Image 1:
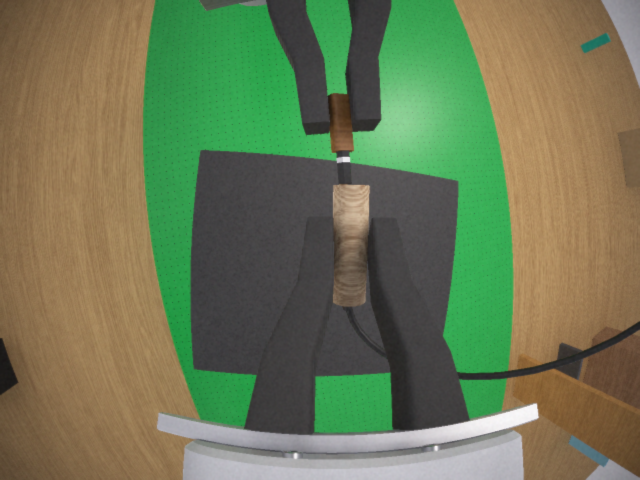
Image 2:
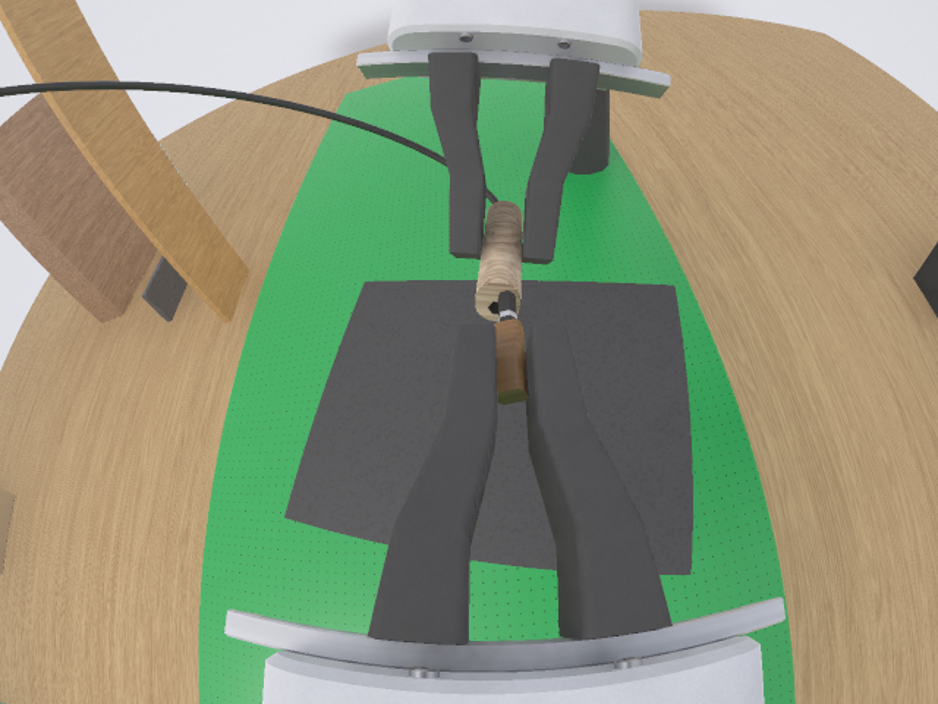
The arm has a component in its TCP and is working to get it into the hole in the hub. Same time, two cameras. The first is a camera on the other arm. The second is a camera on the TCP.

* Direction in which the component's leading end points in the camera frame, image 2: [0.01, -0.79, 0.61]
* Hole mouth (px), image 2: (497,308)
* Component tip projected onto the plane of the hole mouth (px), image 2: (506,295)
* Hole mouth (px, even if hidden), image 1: (350,185)
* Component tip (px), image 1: (345,184)
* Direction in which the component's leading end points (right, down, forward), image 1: [0.07, 0.99, 0.14]
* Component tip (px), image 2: (506,296)
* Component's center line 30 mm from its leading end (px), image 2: (510,377)

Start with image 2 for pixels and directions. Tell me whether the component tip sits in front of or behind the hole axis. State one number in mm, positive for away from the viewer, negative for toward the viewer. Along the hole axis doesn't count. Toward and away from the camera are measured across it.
-6

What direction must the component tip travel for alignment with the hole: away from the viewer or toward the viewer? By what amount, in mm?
Away, 6 mm
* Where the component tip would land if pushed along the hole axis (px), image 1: (345,185)
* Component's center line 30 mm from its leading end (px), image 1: (339,109)
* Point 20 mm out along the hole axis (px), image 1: (350,137)

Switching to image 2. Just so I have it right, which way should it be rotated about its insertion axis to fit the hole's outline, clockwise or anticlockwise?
Clockwise

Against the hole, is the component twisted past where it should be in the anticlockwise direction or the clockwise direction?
anticlockwise
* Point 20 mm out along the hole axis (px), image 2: (493,357)
